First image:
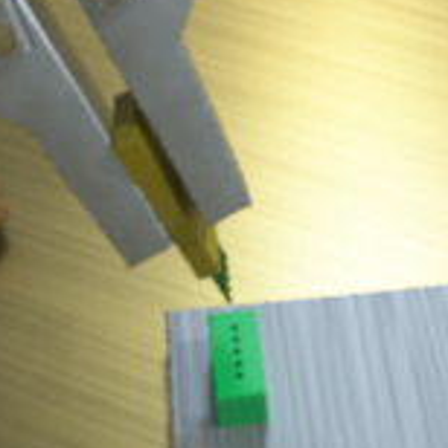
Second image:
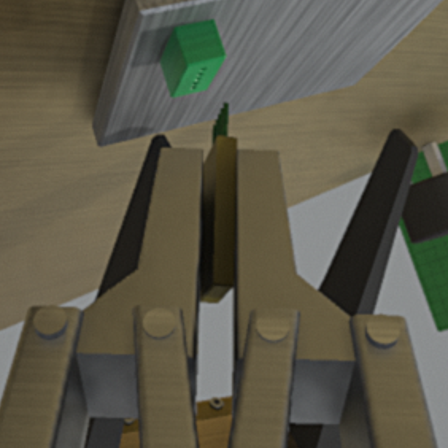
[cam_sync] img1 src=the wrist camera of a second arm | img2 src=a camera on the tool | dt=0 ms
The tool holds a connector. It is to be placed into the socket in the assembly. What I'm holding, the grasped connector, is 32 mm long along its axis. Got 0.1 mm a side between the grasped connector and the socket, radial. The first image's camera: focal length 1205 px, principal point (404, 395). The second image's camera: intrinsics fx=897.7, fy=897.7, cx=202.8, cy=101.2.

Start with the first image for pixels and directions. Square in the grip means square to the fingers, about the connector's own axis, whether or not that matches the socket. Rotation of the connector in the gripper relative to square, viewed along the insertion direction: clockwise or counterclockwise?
Clockwise
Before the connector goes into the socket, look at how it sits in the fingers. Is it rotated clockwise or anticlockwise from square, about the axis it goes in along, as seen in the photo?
It's rotated clockwise from square.
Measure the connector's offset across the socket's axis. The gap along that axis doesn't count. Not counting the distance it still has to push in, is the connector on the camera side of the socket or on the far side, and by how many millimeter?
On the far side, 6.5 mm.
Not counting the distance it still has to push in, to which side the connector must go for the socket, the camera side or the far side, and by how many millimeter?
To the camera side, 6.5 mm.
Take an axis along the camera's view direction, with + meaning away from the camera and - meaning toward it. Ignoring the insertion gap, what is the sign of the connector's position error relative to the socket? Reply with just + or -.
+
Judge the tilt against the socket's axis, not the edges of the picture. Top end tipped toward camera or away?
away
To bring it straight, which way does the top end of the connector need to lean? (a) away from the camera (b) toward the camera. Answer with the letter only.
b
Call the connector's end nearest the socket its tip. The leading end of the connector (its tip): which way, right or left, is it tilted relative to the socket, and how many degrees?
Right, 19.9°
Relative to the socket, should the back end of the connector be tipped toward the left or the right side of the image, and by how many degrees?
Toward the right side, 19.9 degrees
